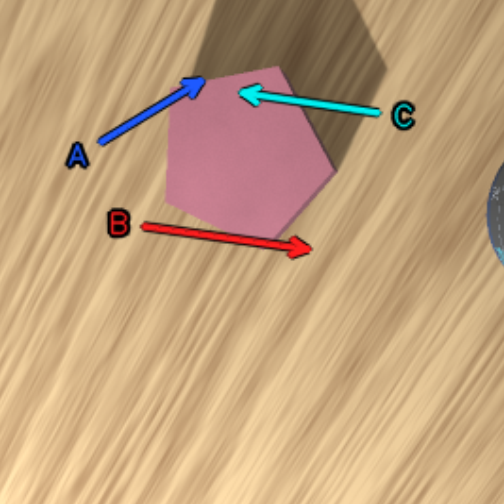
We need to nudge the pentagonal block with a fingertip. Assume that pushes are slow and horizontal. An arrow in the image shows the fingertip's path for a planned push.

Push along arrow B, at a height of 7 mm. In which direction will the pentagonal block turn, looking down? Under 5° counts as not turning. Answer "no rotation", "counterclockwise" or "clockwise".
counterclockwise
